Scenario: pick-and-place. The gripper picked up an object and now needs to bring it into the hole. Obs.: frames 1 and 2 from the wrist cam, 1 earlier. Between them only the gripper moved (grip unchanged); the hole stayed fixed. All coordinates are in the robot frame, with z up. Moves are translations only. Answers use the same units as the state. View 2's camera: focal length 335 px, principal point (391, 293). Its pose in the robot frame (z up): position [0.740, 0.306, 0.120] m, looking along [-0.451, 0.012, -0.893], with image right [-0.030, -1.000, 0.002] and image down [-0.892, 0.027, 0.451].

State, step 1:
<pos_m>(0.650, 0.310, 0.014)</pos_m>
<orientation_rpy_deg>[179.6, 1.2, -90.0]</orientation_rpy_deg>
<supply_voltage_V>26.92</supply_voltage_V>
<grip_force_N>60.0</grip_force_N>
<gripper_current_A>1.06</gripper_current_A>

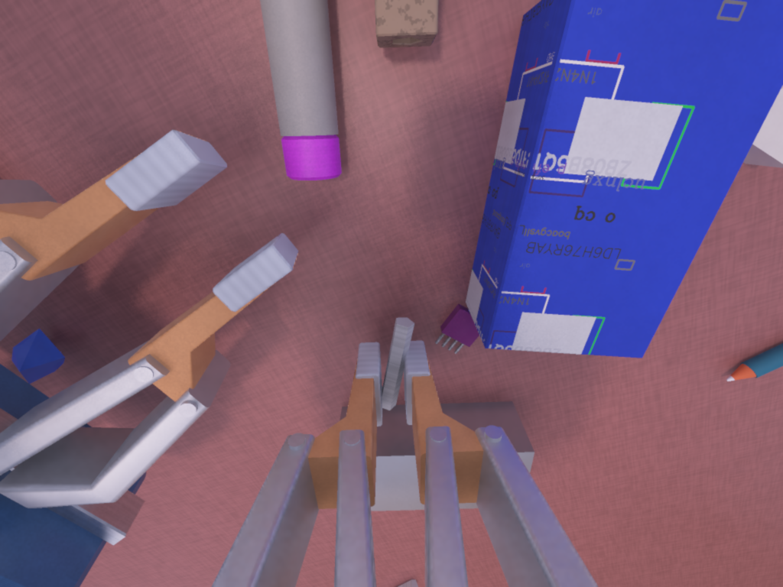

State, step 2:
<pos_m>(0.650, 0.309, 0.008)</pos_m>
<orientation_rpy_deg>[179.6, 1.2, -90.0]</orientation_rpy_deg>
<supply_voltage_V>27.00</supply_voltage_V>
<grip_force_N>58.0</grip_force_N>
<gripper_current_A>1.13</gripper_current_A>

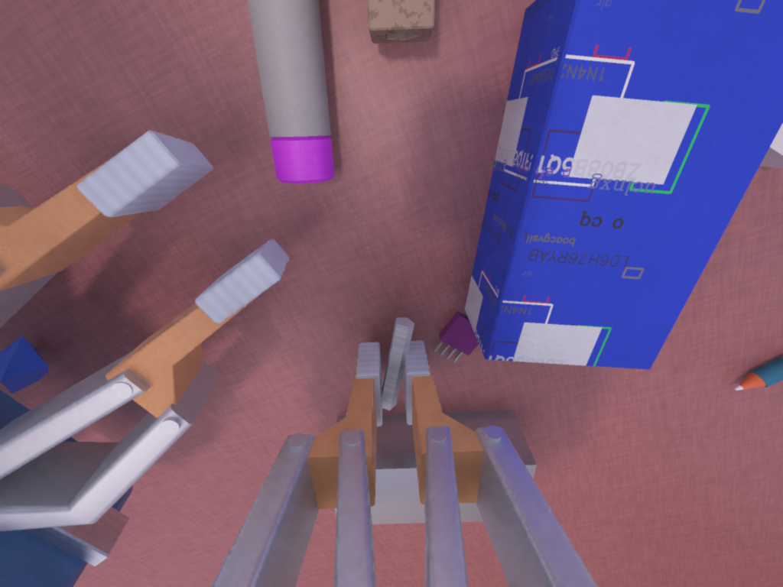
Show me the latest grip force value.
58.0 N
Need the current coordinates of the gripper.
(0.650, 0.309, 0.008)
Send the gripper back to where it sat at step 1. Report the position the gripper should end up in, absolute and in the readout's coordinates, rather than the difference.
(0.650, 0.310, 0.014)
